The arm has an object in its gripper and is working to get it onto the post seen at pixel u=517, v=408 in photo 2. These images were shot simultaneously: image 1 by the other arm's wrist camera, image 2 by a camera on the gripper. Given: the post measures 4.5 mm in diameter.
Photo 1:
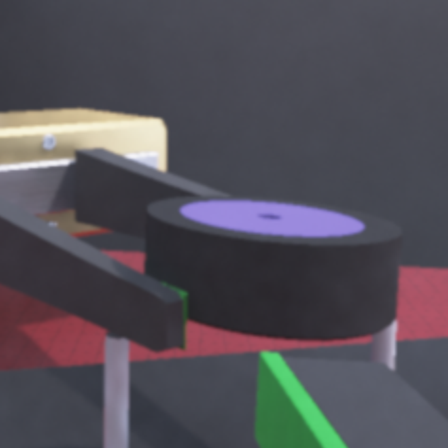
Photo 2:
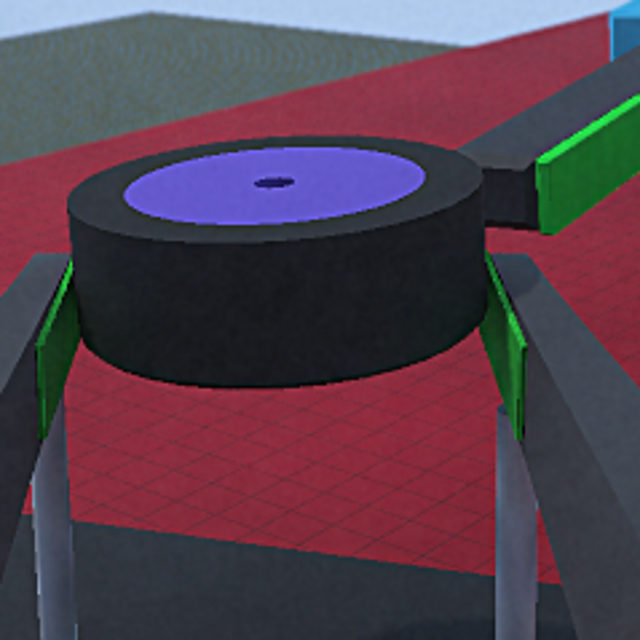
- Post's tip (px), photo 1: (117, 334)
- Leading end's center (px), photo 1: (264, 299)
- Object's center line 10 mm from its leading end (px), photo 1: (267, 247)
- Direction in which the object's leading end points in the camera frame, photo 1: [-0.05, 1.00, 0.04]
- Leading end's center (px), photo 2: (283, 316)
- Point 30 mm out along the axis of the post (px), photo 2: (520, 139)
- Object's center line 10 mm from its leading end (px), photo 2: (278, 233)
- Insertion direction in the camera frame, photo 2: [0.02, 0.97, 0.23]
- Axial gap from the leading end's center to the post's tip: 0.66 cm
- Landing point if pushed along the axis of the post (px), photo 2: (284, 371)
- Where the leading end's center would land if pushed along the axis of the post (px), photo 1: (263, 332)
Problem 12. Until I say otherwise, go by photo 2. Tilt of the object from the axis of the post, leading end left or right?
Right
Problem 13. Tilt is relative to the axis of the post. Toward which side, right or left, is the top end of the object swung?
left
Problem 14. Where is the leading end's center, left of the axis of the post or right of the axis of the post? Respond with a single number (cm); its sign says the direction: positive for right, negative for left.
-2.60
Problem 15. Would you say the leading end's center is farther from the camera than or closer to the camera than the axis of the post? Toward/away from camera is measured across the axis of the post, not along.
Farther
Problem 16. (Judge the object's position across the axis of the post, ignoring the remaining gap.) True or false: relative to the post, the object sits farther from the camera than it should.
True
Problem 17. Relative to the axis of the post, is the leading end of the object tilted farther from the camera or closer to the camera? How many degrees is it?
0°
